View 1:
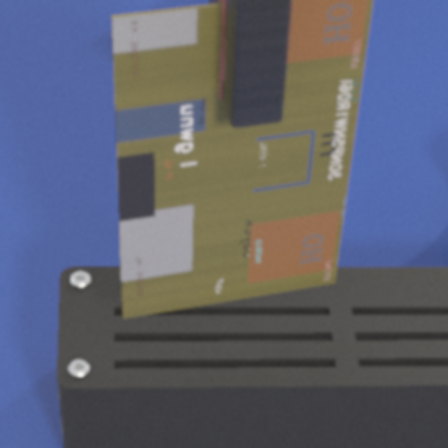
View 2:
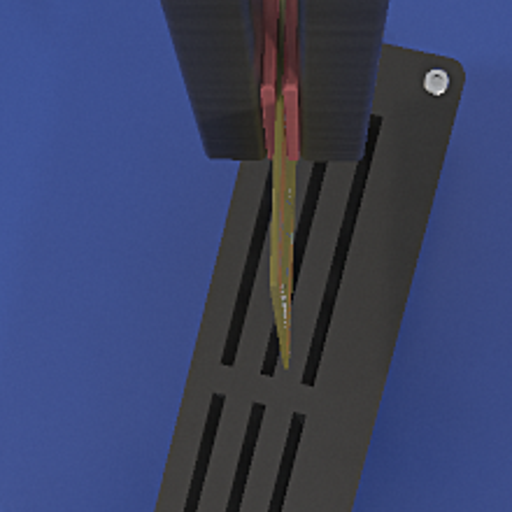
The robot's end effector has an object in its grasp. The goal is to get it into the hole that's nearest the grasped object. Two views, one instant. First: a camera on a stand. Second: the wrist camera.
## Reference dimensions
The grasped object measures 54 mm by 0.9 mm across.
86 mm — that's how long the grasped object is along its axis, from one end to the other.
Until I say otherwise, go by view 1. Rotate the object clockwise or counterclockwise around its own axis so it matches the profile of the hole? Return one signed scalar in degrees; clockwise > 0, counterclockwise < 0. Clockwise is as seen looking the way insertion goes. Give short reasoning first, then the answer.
Across its lower end, its midline runs from x=128, y=316 to x=329, y=283
Matched to the hole, that would run from x=125, y=300 to x=333, y=299
So it's rolled about 12° counterclockwise
Answer: 12
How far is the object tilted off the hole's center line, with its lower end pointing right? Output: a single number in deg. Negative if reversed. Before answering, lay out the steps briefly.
Lower end at x=230, y=299
50 mm back along its center line: x=238, y=142
If it were straight, that would be at x=240, y=148
The difference has a component of 2.3 px left
At about 4.61 px/mm, that's 2.3 / 4.61 = 0.5 mm
Its back end leans asin(0.5 / 50) = 1° that way, so its lower end points right
Answer: 1
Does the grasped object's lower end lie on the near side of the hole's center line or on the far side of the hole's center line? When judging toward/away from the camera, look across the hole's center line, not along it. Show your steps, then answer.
View 1: lower end at x=230, y=299, hole at x=224, y=336
View 2: lower end at x=291, y=227, hole at x=300, y=242
Let g be the gap along the axis, d the offset away from view 1's camera, and s the offset to the right in view 1
s ≈ 1.0 mm
In view 1 it looks 9.3 mm out along the axis: 0.64 g + 0.77 d = 9.3
In view 2 it looks -1.1 mm across the axis (right is positive): 0.85 d - 0.52 s = -1.1
Solving: g = 15.4 mm, d = -0.7 mm
Answer: Near side
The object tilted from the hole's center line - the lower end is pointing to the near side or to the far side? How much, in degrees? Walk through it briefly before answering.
Lower end at x=230, y=299
50 mm back along its center line: x=238, y=142
If it were straight, that would be at x=240, y=148
The difference has a component of 6.1 px to the far side
At about 3.18 px/mm, that's 6.1 / 3.18 = 1.9 mm
Its back end leans asin(1.9 / 50) = 2° that way, so its lower end points to the near side
Answer: Near side, 2°
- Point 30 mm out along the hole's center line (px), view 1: x=229, y=256
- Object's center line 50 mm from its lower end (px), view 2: x=286, y=145
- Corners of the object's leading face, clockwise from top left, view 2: x=294, y=89, x=298, y=90, x=289, y=362, x=284, y=362
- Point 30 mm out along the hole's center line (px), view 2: x=292, y=203
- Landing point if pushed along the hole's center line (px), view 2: x=295, y=245
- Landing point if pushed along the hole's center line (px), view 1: x=227, y=339
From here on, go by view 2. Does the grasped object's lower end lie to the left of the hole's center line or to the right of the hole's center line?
Left
